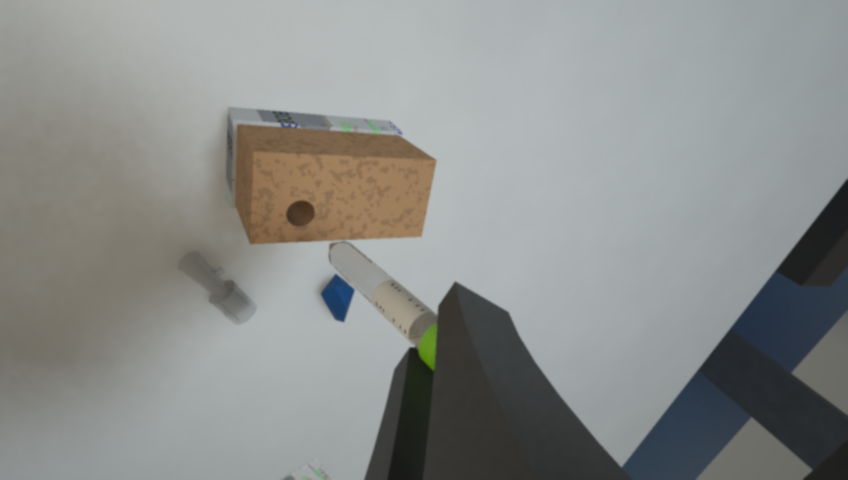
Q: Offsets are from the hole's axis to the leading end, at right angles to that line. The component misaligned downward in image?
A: Yes

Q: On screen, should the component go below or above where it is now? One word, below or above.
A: above

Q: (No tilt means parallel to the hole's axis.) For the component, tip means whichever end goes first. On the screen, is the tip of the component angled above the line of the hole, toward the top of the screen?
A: No

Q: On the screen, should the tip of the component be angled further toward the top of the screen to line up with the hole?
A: Yes

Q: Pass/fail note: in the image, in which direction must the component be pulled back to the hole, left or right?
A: Left

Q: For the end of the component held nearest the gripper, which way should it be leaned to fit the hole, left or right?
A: left

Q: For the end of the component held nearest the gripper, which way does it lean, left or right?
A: right

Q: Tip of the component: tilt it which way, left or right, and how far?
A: 6° to the right
